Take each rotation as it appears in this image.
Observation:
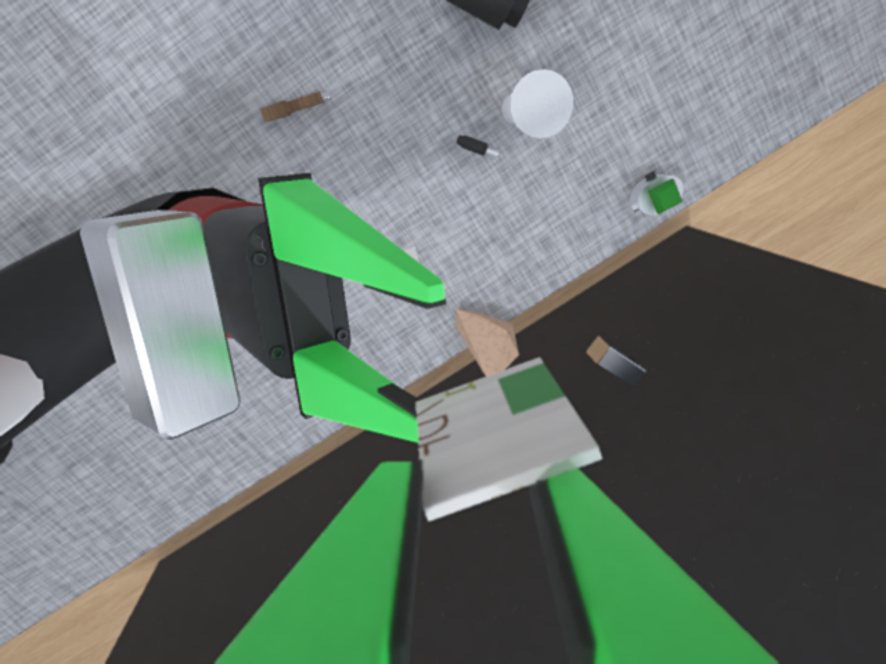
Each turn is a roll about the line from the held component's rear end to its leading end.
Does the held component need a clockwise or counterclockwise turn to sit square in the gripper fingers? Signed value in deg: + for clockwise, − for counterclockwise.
19
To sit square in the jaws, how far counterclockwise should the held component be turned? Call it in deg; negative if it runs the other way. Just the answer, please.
-19
